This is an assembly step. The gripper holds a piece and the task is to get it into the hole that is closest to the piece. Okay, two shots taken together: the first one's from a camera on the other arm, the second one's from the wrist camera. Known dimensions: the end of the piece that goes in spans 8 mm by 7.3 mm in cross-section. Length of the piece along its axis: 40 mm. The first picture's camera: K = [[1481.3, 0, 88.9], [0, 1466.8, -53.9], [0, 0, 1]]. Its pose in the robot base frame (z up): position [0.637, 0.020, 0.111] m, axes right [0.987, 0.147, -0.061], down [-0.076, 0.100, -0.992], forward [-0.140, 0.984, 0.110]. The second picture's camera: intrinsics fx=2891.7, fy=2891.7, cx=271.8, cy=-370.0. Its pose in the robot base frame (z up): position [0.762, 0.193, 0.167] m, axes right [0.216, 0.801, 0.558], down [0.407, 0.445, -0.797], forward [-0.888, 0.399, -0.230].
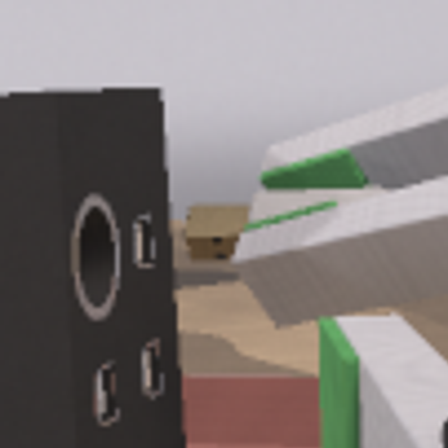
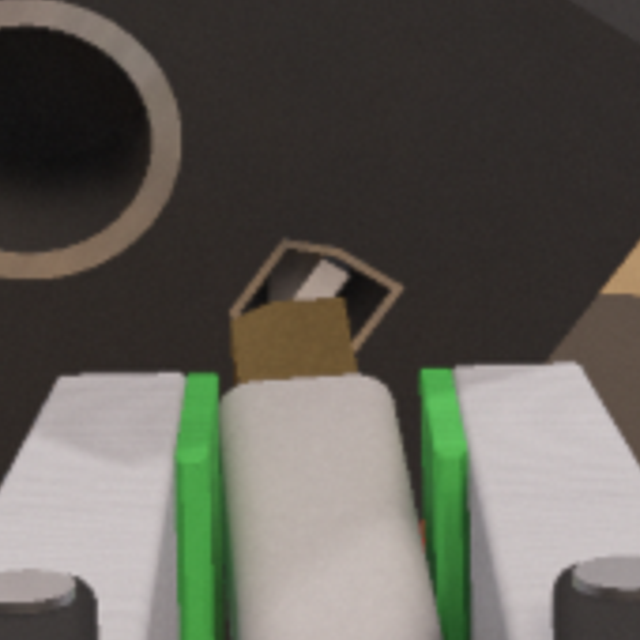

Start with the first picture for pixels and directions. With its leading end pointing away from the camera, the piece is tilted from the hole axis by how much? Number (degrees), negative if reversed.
-4
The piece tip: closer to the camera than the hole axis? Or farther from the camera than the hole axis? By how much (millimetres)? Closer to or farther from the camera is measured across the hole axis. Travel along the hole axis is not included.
Closer, 3.1 mm
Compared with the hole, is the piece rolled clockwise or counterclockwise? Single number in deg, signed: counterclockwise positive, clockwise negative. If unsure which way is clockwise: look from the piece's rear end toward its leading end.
35
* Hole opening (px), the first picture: (143, 242)
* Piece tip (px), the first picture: (190, 235)
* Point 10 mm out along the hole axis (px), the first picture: (195, 240)
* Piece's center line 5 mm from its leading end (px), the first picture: (217, 234)
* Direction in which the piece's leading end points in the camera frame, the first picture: [-0.95, 0.09, 0.30]
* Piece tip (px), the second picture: (288, 351)
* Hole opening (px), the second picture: (310, 307)
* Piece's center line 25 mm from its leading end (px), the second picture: (326, 599)
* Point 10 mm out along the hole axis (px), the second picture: (315, 386)
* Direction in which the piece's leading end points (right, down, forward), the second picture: [-0.08, -0.33, 0.94]
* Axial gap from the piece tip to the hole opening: 10.2 mm
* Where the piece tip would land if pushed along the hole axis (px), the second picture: (284, 272)
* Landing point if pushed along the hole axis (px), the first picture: (137, 237)
